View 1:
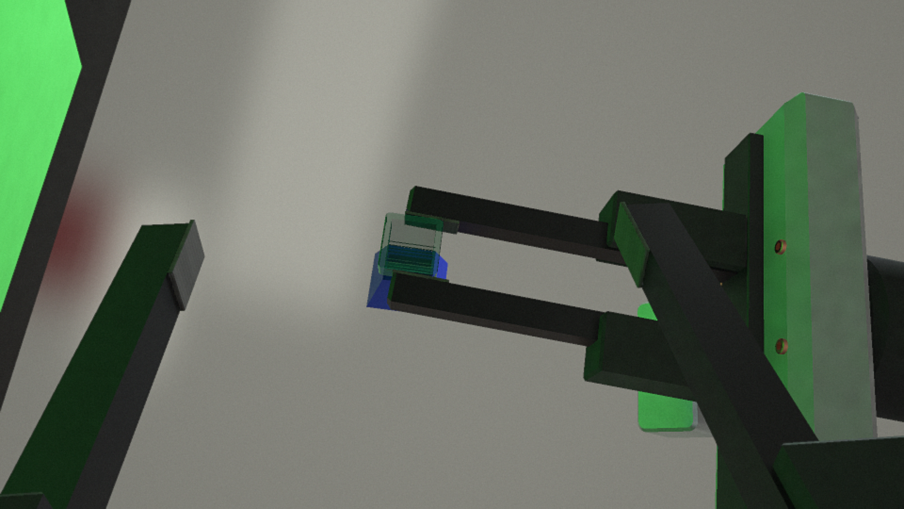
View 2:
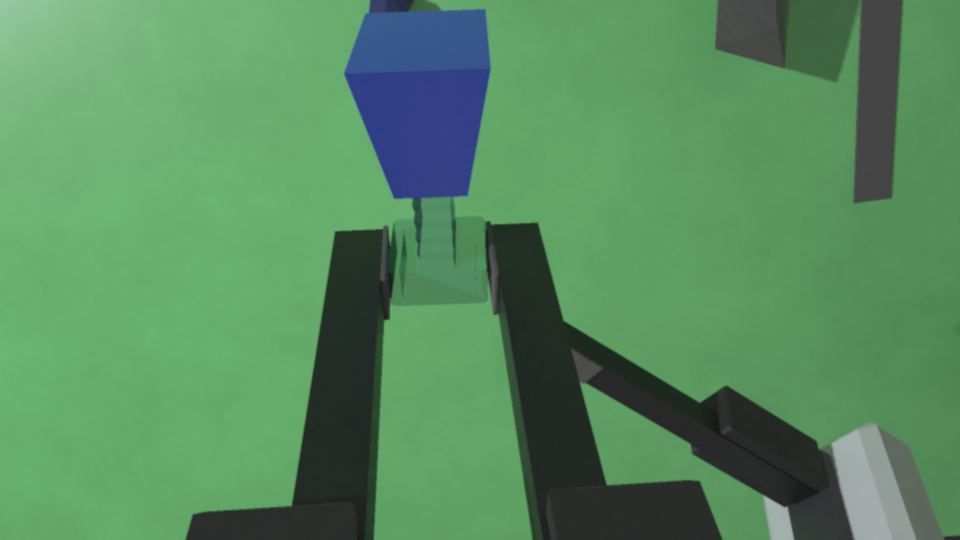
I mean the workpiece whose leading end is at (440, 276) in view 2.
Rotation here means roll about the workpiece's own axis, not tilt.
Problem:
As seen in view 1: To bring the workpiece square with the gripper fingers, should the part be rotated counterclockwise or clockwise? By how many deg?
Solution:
clockwise, 3°
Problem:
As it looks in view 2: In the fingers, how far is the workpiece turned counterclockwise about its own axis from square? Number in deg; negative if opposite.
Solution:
-3
